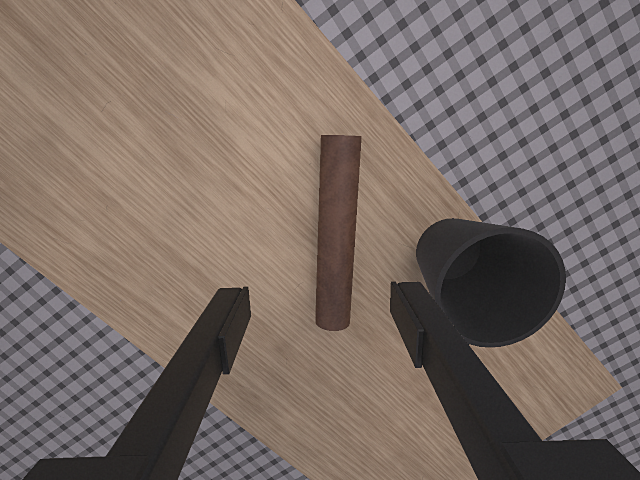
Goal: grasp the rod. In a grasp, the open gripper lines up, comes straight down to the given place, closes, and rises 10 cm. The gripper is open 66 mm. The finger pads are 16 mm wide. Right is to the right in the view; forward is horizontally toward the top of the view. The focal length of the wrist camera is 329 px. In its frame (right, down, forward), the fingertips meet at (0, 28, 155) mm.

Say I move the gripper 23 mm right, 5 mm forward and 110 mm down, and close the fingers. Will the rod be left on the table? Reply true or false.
false

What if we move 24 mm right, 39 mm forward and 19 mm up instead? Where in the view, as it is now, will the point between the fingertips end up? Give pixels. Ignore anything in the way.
(382, 229)

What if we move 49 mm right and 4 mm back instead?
(422, 305)

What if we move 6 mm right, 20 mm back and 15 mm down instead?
(331, 319)

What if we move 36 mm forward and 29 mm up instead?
(321, 243)

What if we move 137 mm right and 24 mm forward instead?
(619, 248)

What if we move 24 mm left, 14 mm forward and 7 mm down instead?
(269, 264)

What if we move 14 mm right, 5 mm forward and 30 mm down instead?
(345, 266)

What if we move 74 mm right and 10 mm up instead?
(485, 307)
